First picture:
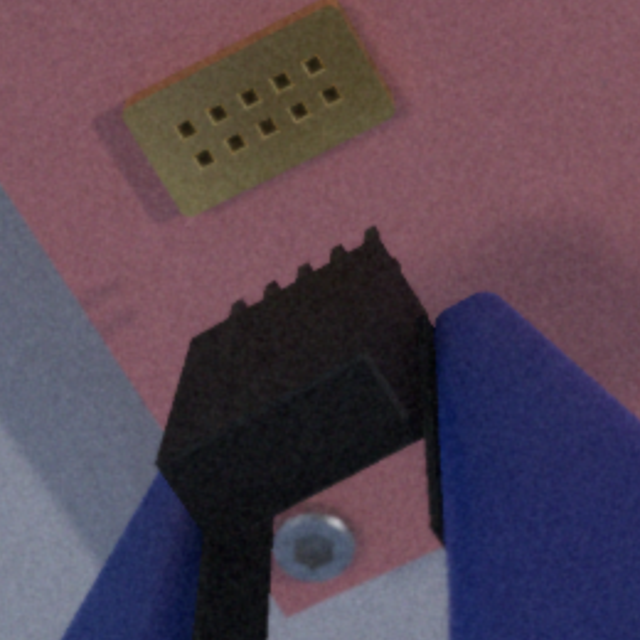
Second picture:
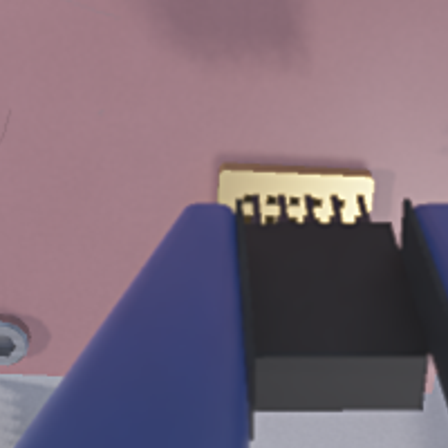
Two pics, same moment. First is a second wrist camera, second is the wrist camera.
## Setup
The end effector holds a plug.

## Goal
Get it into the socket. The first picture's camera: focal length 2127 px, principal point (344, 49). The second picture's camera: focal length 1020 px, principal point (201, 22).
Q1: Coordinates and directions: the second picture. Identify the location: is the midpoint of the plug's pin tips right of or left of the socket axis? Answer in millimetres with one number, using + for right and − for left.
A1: 1.5
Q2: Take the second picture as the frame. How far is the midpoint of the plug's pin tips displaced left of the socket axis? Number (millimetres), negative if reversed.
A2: -1.5
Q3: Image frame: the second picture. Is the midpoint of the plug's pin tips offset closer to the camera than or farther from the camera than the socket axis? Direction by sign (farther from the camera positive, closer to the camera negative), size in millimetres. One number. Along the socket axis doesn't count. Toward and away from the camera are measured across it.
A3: -7.8
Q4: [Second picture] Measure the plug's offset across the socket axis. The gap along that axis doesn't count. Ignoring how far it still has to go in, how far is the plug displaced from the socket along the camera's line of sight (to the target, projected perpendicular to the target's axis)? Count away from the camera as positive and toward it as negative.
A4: -7.8 mm
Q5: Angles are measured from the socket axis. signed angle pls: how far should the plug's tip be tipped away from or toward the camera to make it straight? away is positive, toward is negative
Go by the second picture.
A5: +5°
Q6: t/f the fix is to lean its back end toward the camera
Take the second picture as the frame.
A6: true
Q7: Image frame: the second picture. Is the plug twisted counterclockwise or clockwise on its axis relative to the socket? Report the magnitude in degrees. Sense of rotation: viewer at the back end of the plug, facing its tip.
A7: counterclockwise, 3°
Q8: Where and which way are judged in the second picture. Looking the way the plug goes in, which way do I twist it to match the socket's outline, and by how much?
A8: Clockwise, 3°
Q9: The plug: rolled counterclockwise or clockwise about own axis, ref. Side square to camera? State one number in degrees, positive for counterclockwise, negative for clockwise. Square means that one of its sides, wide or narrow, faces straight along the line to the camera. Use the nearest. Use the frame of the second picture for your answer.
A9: -11
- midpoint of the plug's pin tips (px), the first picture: (316, 284)
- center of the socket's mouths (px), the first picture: (258, 113)
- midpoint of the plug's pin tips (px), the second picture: (307, 207)
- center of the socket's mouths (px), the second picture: (293, 211)
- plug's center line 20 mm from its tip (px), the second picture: (332, 353)
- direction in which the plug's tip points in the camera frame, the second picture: [-0.01, -0.42, 0.91]
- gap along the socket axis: 12.9 mm
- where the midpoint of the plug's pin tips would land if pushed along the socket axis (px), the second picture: (295, 148)
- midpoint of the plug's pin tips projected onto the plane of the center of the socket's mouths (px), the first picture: (318, 200)
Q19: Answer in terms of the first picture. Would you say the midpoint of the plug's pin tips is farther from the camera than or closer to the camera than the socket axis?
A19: farther
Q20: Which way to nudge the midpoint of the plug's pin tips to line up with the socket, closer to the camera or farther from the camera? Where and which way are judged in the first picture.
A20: closer
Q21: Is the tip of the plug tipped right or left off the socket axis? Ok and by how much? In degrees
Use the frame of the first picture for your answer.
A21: right, 3°
